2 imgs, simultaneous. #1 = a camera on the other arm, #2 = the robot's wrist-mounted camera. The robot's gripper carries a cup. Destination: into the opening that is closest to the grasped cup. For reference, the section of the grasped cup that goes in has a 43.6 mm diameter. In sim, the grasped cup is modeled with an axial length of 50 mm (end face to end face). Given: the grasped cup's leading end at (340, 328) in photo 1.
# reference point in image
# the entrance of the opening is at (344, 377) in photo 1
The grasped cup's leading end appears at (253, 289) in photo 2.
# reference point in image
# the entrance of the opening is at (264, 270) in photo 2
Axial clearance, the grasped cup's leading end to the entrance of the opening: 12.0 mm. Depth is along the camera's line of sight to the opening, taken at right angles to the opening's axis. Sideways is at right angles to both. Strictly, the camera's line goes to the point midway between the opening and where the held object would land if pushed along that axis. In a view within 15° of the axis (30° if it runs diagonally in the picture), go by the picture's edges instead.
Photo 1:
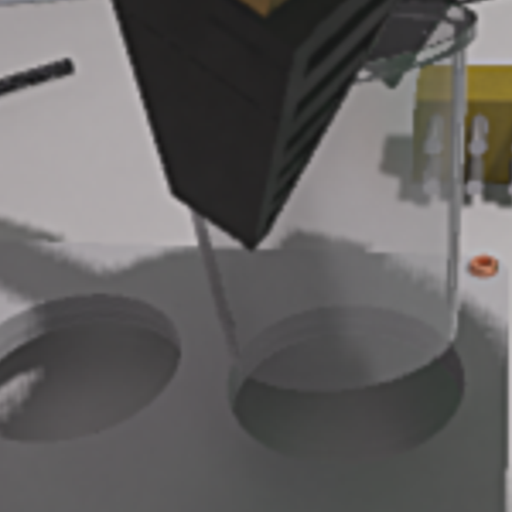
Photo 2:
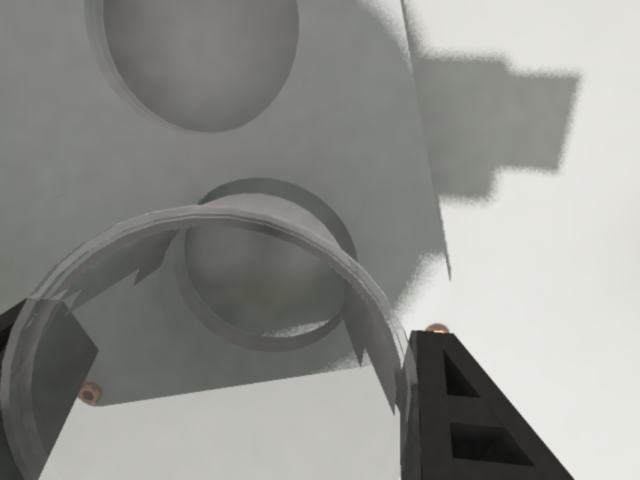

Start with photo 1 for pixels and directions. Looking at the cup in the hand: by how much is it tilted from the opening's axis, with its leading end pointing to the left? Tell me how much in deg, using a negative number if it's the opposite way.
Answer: -3.5
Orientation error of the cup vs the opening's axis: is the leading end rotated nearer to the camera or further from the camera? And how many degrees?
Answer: Nearer, 10.4°
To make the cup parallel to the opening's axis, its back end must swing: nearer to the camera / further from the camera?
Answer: Nearer
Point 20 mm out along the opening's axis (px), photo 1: (341, 294)
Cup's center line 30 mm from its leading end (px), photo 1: (321, 167)
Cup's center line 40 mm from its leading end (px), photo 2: (226, 374)
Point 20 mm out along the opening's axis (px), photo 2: (244, 307)
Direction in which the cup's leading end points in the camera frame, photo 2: [-0.04, -0.20, 0.98]
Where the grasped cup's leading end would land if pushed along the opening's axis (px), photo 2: (264, 268)
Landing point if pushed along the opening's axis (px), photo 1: (342, 376)
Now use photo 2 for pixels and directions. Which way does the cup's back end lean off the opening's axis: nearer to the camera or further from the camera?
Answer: Nearer
